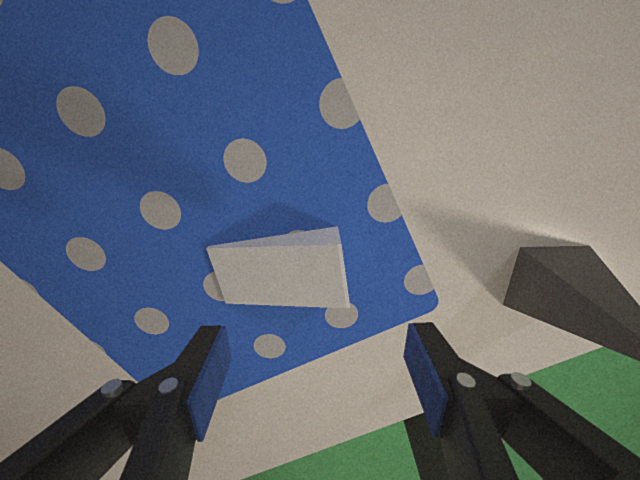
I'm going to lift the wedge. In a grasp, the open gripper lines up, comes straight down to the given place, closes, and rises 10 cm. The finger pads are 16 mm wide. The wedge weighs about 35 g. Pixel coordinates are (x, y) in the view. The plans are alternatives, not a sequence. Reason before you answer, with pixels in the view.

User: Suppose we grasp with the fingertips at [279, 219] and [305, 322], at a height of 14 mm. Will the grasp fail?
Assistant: Way in: clear.
The fingers overlap it by 5 mm from their tips.
Width at the pads: 37 mm
Once gripped, the pads press on it head-on.
Weight: about 35 g
Center of mass: [294, 270], 0 mm horizontally from the middle of where it's gripped
The pads can hold that.
Answer: No

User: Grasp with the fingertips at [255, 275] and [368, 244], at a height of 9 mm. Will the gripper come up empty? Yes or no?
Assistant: Way in: a finger hits the wedge at [259, 288].
Answer: Yes
